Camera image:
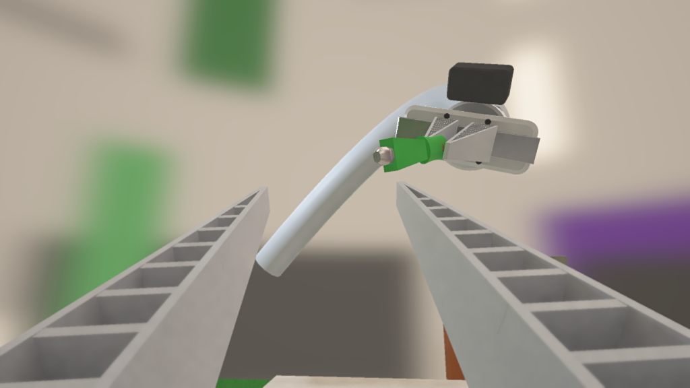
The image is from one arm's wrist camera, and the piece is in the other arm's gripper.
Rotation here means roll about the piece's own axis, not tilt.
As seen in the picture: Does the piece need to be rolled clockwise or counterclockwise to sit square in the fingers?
Clockwise

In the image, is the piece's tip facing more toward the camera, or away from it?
Toward

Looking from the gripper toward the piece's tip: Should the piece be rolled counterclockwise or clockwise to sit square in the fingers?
Counterclockwise

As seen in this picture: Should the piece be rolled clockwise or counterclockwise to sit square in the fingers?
Clockwise
